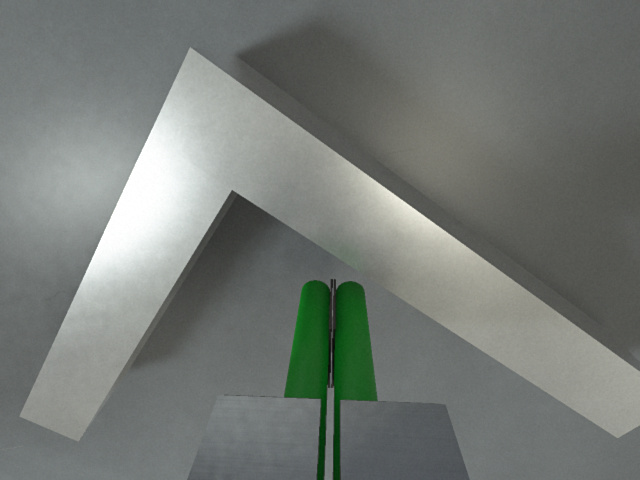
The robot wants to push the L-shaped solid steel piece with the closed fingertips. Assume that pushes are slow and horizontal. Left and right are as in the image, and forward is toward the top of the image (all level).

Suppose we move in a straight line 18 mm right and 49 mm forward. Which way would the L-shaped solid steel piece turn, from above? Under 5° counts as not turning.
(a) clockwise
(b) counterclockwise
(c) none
b
